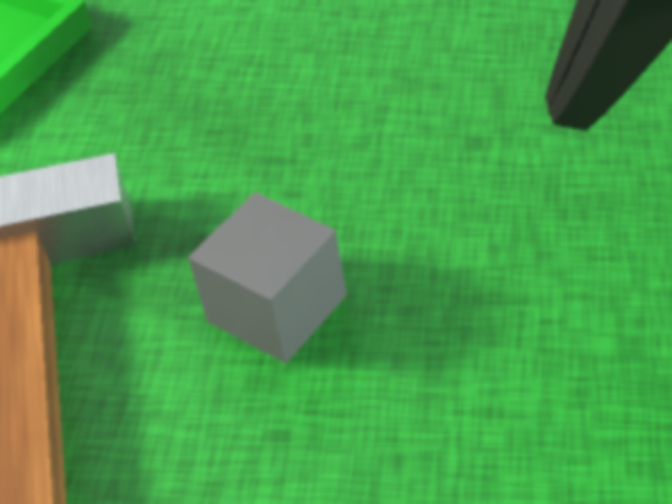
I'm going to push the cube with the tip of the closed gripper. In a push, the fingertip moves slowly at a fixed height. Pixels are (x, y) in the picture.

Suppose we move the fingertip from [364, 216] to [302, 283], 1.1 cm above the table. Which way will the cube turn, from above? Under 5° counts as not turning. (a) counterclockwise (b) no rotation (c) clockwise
c
